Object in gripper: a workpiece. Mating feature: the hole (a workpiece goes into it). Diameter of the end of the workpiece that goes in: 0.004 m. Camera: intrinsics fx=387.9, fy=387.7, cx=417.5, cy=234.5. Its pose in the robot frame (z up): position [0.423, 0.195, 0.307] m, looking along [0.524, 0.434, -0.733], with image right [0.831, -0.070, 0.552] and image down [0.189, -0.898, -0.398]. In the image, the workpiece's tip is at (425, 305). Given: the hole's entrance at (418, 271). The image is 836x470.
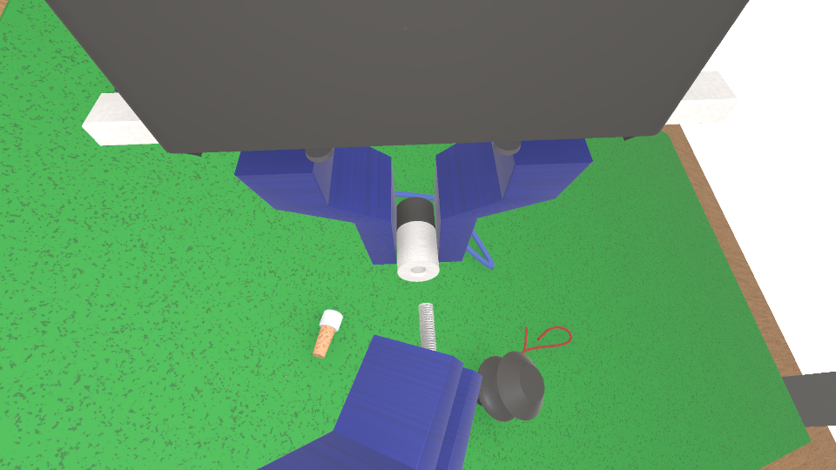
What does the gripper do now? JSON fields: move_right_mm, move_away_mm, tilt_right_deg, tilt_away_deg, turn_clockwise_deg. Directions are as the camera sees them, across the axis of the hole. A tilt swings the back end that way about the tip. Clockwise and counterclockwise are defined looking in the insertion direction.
{"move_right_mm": -1.4, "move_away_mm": 1.9, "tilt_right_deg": 0, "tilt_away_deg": -1, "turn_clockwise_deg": 0}
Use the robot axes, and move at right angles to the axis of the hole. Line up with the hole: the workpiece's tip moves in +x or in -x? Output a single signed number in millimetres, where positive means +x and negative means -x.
-0.1
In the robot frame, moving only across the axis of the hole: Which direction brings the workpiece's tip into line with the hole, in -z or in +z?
-z
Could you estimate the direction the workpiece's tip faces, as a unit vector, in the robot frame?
[0.09, 0.99, -0.11]
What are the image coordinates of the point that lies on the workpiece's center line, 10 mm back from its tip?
(428, 342)
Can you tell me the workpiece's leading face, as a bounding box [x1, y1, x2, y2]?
[418, 302, 433, 308]
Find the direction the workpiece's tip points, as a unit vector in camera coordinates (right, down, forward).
[-0.06, -0.83, 0.56]
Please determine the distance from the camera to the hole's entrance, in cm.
11.3 cm
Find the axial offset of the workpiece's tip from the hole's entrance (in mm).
11.6
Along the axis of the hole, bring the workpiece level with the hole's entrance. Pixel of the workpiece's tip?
(423, 268)
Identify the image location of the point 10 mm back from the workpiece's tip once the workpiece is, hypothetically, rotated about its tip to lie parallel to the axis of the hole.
(428, 341)
